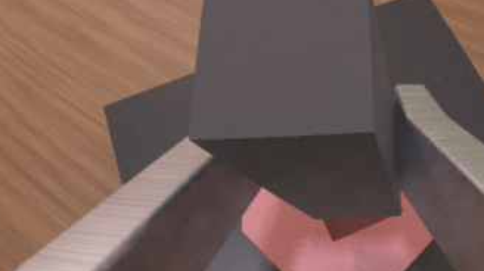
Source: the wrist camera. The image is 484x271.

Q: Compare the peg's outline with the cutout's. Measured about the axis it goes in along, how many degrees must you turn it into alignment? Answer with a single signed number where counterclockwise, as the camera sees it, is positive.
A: +24 degrees
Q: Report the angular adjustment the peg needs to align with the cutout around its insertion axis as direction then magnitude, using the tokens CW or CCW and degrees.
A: CCW 24
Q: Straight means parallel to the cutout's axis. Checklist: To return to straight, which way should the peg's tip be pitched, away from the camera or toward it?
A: The tip should be pitched 7° toward the camera.
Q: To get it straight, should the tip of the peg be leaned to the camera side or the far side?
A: Lean it 7° to the camera side.
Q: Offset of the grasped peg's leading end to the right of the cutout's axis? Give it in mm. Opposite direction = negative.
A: 1
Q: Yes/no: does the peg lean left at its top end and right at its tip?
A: yes
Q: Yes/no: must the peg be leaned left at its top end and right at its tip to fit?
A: no
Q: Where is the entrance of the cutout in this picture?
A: (352, 192)
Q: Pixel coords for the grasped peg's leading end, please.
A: (356, 175)
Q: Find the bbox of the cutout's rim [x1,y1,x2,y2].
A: [302, 146, 403, 242]
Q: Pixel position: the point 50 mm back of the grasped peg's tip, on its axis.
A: (330, 133)
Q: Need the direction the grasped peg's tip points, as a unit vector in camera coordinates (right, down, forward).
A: [0.17, 0.44, 0.88]
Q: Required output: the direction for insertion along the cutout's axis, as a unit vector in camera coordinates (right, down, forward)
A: [0.00, 0.52, 0.85]
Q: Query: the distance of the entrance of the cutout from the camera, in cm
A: 19.6 cm
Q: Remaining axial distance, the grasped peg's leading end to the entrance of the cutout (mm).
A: 25 mm
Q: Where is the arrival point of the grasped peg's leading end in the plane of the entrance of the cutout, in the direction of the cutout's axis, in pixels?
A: (353, 195)
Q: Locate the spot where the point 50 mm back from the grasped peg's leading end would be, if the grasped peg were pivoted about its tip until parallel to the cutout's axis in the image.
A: (366, 114)
